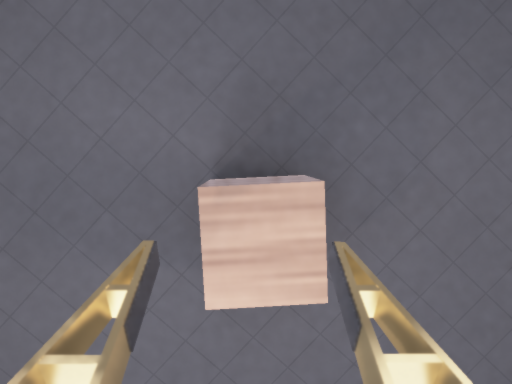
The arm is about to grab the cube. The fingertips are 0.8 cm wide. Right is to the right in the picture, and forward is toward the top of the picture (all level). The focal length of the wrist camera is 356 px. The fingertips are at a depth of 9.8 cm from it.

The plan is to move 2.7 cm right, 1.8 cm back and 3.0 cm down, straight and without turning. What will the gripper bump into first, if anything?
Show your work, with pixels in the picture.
Path of the gripper's tip: (244, 253) to (318, 277)
Height above the table: 5.6 cm to 2.7 cm
After 2.2 cm, a finger hits the cube at (211, 276).
Answer: The cube

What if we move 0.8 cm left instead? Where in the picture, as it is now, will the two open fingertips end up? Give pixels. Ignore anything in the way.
(127, 252) and (299, 253)

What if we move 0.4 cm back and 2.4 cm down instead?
(175, 245) and (313, 246)

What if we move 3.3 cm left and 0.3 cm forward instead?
(34, 242) and (210, 243)

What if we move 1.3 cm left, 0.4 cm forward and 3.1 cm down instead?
(143, 218) and (275, 219)

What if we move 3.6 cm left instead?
(22, 253) and (197, 254)

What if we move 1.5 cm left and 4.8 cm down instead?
(149, 221) and (264, 222)
